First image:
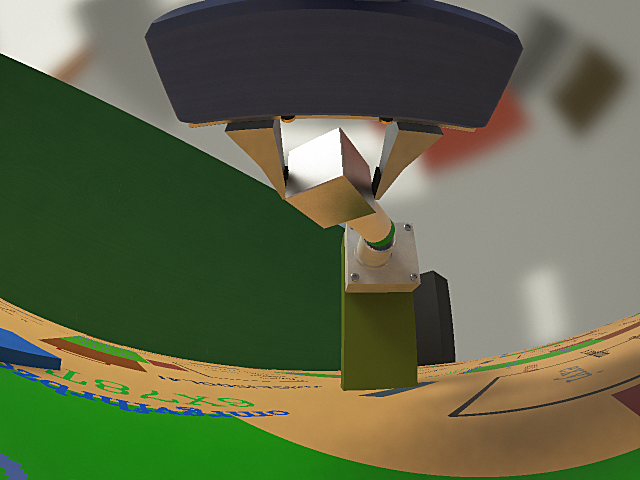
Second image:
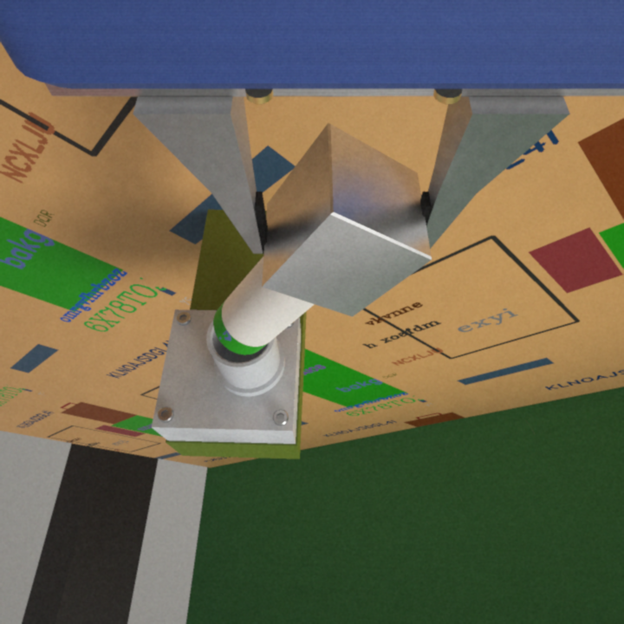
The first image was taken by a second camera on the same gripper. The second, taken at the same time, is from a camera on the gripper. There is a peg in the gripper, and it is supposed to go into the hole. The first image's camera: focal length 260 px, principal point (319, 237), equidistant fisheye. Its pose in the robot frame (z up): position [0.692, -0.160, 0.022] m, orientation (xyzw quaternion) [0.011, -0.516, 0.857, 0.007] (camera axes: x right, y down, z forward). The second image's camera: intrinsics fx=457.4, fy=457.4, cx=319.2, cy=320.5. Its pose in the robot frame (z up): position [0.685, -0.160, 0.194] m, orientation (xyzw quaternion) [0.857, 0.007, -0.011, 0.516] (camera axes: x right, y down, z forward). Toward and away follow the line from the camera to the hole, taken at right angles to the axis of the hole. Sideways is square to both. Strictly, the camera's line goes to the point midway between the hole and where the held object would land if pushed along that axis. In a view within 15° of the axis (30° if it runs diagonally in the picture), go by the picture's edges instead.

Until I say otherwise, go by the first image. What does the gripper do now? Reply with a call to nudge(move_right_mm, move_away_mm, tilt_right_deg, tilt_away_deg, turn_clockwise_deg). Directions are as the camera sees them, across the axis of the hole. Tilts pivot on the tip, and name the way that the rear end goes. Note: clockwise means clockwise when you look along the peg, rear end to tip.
nudge(0.1, 0.0, 28, 18, 0)
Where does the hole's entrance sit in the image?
(379, 236)
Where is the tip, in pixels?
(380, 232)
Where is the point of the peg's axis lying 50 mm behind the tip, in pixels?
(349, 199)
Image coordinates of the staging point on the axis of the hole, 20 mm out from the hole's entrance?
(385, 222)
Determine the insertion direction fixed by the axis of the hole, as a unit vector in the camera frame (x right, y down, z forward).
[0.00, 0.47, 0.88]
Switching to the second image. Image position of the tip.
(239, 329)
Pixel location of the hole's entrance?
(240, 335)
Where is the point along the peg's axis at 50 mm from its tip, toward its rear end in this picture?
(304, 265)
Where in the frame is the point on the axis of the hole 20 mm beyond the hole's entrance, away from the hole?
(232, 311)
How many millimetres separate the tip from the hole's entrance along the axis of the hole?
5 mm
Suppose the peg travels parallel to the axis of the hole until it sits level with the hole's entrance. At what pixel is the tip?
(241, 335)
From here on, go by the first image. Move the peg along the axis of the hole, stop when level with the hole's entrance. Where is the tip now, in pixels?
(379, 236)
